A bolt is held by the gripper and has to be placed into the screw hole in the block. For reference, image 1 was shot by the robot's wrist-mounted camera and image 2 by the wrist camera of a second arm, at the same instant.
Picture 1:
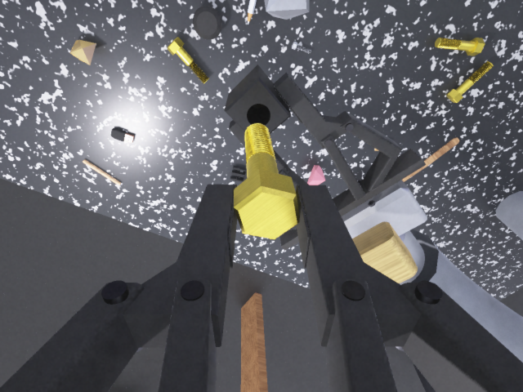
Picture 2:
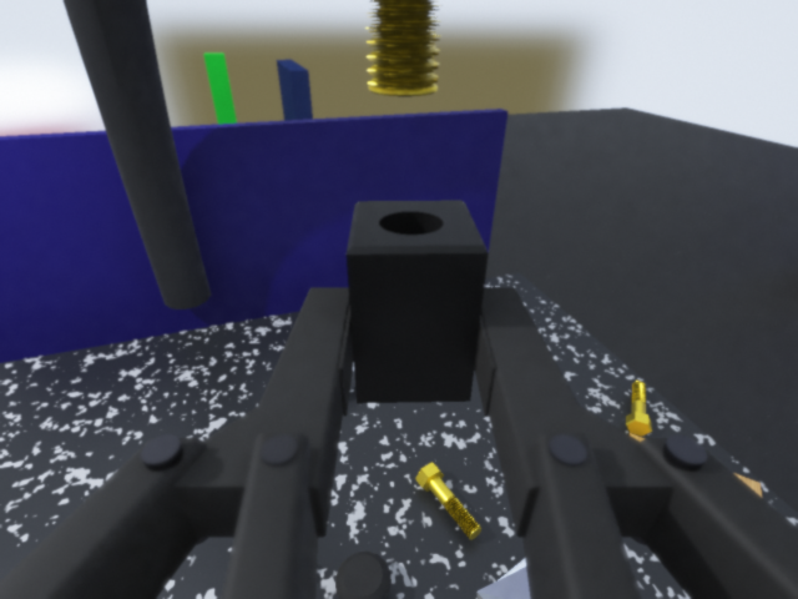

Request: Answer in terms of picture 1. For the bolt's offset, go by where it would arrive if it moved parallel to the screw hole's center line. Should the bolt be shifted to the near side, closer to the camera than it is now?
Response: Yes
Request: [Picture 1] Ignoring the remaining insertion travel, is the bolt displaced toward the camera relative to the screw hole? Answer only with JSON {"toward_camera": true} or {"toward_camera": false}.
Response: {"toward_camera": false}
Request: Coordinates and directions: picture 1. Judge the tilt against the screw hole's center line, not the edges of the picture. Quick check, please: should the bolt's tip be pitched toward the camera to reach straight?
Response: No
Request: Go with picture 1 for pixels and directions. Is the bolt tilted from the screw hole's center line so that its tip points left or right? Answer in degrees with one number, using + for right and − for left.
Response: -2.3
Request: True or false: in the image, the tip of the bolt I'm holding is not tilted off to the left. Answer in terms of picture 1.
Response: False
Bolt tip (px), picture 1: [257, 134]
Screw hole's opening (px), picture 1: [258, 115]
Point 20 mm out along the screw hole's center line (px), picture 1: [259, 129]
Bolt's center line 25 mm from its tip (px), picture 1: [260, 160]
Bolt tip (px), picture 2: [403, 90]
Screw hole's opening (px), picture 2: [411, 222]
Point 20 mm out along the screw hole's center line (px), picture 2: [413, 111]
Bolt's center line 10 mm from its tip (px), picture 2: [404, 18]
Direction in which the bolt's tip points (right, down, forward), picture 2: [-0.01, 0.81, 0.58]
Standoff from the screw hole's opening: 23 mm
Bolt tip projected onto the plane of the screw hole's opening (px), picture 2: [402, 223]
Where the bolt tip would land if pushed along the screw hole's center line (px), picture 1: [256, 118]
